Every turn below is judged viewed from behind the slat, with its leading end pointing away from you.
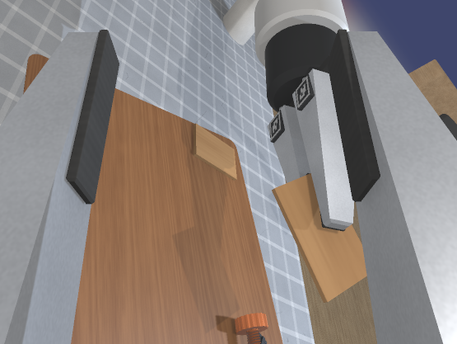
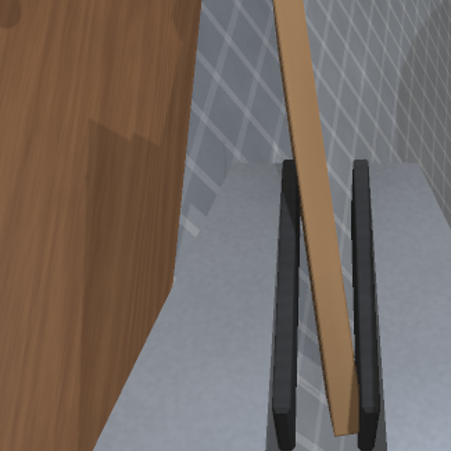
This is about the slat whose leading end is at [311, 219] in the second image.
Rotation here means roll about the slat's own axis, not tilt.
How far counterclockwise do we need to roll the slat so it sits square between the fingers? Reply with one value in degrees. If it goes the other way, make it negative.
-8

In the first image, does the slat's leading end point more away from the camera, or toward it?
Toward

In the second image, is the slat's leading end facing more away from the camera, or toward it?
Away
